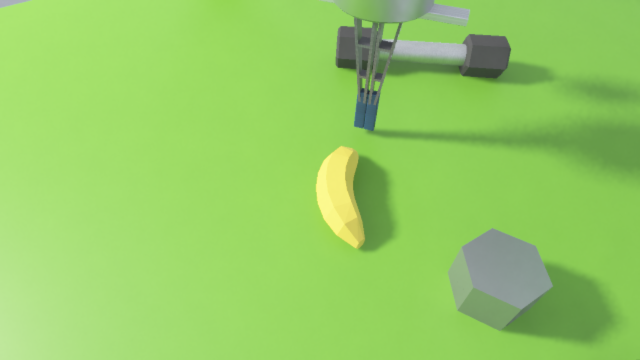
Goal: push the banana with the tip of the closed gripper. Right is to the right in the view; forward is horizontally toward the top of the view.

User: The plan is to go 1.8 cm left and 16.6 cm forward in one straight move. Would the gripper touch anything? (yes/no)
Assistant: yes
